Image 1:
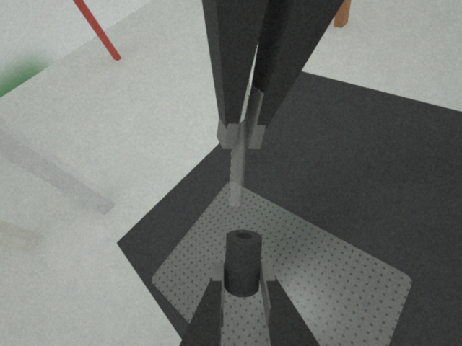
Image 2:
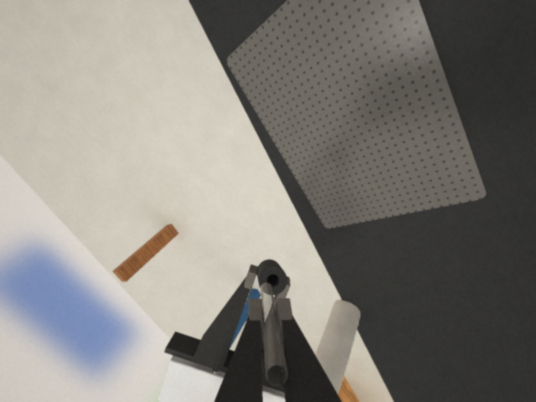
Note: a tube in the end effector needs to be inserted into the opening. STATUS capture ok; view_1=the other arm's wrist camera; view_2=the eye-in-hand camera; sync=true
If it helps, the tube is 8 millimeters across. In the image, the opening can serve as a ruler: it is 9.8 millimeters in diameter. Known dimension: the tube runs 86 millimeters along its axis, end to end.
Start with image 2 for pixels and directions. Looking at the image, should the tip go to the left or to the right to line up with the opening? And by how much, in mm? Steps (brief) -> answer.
Tip at x=266, y=288, opening at x=272, y=280
Gap along the axis ≈ 20.4 mm
Pushed straight in, it lands at x=264, y=281
Its miss has a component of 8.9 px to the left
Scale that way ≈ 1.31 px/mm
Offset = 8.9 / 1.31 = 6.8 mm
Answer: Right, 6.8 mm

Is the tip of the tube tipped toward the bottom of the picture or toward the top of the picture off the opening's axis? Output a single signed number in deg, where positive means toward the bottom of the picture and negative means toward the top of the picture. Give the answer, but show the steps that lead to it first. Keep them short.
Tip at x=266, y=288
50 mm back along its center line: x=270, y=325
If it were straight, that would be at x=274, y=315
The difference has a component of 10.1 px toward the bottom of the picture
At about 2.1 px/mm, that's 10.1 / 2.1 = 4.8 mm
Its back end leans asin(4.8 / 50) = 6° that way, so its tip points toward the top of the picture
Answer: -6

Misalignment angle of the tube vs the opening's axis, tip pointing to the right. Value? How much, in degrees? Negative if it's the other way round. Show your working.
Tip at x=266, y=288
50 mm back along its center line: x=270, y=325
If it were straight, that would be at x=274, y=315
The difference has a component of 3.5 px to the left
At about 2.03 px/mm, that's 3.5 / 2.03 = 1.7 mm
Its back end leans asin(1.7 / 50) = 2° that way, so its tip points to the right
Answer: 2
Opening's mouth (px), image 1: x=244, y=235
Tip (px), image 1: x=235, y=204
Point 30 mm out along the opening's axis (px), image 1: x=246, y=187
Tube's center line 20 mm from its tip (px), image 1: x=237, y=171
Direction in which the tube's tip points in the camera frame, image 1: [-0.05, 0.98, 0.21]
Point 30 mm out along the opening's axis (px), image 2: x=277, y=291
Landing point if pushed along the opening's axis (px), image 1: x=234, y=237

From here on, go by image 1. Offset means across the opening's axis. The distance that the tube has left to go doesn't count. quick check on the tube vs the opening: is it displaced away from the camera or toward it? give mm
toward the camera, 3.0 mm

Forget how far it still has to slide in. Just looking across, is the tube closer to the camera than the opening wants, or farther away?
closer

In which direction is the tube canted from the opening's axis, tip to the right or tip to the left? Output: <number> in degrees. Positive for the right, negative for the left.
0

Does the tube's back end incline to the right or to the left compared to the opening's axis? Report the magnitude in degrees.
0°
